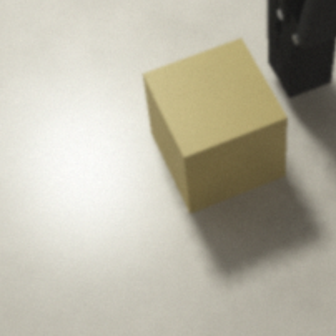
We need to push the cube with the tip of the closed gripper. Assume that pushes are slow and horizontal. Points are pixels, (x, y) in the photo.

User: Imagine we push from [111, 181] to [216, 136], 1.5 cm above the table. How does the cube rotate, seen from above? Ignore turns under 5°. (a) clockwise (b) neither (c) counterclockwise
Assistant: b
